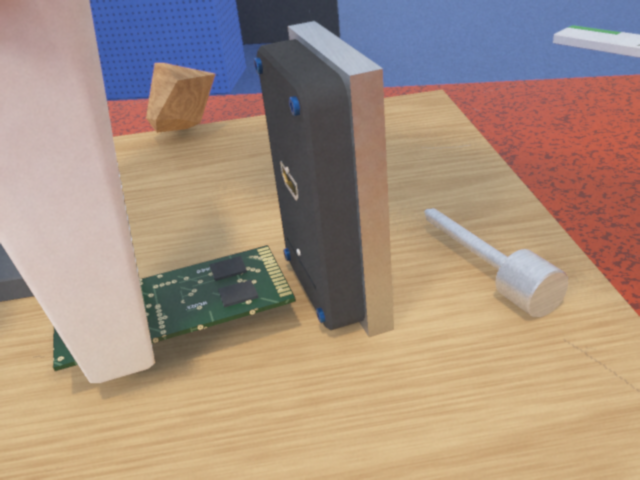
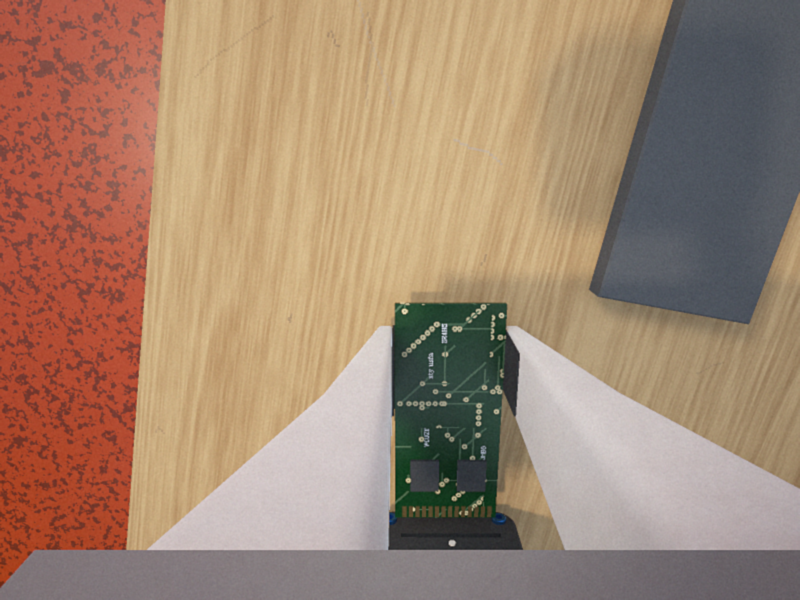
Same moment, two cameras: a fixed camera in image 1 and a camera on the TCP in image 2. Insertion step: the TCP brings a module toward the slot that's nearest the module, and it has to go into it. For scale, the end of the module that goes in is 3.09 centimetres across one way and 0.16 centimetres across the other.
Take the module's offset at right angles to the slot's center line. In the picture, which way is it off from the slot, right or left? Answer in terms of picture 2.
left
